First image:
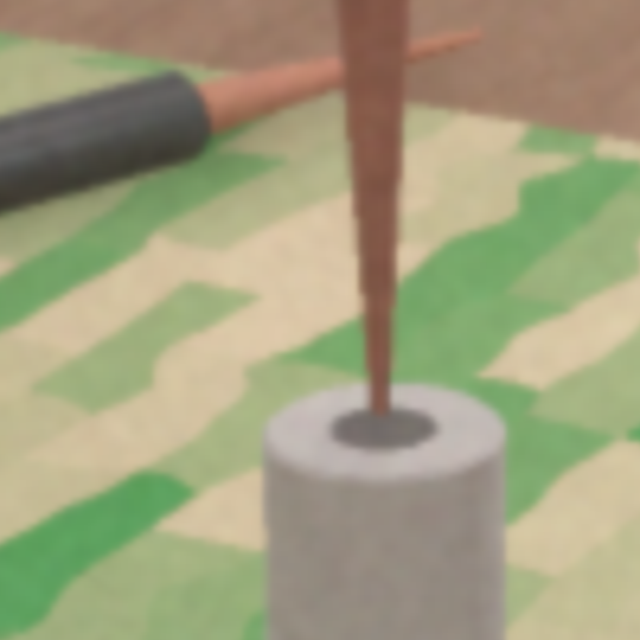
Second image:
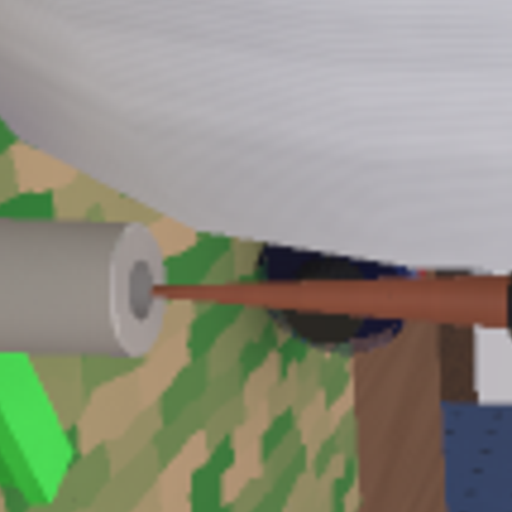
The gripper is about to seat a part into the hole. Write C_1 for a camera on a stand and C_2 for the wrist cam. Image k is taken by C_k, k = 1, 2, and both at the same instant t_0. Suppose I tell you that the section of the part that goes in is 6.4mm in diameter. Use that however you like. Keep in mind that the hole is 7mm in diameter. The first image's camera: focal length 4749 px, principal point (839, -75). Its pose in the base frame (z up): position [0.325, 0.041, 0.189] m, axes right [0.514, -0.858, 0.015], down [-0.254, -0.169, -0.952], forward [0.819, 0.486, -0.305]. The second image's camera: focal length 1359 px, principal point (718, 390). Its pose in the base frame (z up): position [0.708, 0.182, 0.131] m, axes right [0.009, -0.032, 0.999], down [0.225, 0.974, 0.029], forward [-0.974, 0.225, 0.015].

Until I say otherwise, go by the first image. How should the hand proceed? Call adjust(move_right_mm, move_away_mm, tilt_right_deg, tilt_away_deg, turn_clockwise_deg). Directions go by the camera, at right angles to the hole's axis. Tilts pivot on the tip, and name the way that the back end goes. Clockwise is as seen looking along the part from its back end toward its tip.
adjust(0.2, 0.0, 0, 0, 0)
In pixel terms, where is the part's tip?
(379, 410)
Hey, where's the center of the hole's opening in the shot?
(383, 428)
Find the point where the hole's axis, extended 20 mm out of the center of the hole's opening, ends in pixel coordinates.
(378, 134)
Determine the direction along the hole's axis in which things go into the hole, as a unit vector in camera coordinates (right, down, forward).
[-0.01, 0.95, 0.30]
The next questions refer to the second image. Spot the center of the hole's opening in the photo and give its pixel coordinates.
(141, 290)
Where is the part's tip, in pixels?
(152, 291)
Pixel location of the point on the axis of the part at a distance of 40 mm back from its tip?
(496, 301)
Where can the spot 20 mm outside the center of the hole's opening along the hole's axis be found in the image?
(313, 295)
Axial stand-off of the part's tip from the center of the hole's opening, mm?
1.3 mm
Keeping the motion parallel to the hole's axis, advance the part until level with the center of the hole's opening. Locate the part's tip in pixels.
(141, 291)
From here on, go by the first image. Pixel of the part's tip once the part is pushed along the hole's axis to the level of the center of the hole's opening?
(380, 428)
